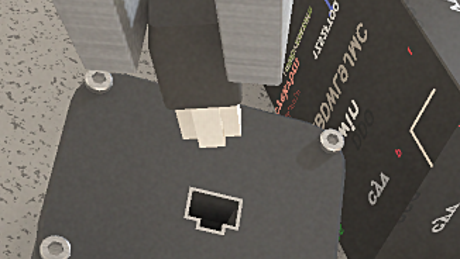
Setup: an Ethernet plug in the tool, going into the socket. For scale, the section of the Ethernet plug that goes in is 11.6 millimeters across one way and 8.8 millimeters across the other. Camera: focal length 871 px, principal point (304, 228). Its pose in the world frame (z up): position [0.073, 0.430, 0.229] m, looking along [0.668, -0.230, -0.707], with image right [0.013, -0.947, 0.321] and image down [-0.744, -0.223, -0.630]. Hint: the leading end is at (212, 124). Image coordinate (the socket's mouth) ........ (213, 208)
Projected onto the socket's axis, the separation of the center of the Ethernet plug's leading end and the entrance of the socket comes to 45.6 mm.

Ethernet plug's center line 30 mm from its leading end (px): (192, 30)
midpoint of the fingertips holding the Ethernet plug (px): (192, 24)
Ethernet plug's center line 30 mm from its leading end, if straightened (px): (248, 38)
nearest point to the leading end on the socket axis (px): (260, 119)
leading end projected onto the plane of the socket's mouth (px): (173, 214)
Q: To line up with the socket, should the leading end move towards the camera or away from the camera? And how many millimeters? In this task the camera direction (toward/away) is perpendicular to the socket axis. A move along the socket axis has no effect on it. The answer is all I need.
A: away, 6.3 mm
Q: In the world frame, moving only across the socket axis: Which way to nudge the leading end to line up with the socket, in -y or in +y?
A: -y
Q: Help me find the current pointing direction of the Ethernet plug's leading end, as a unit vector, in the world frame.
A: [0.29, -0.32, -0.90]
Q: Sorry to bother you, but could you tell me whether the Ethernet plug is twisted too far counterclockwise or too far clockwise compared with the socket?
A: Counterclockwise
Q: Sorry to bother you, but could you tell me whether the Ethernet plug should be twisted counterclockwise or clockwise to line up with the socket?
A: Clockwise
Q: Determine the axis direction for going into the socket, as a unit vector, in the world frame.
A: [0.29, 0.00, -0.96]
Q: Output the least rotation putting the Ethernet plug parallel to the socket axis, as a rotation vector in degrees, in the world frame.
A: [18, 1, 5]
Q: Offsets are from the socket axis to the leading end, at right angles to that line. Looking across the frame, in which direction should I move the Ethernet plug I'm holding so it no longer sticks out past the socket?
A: To the right.
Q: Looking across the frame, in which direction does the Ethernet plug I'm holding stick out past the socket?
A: To the left.
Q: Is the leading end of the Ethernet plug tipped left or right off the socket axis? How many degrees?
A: right, 18 degrees
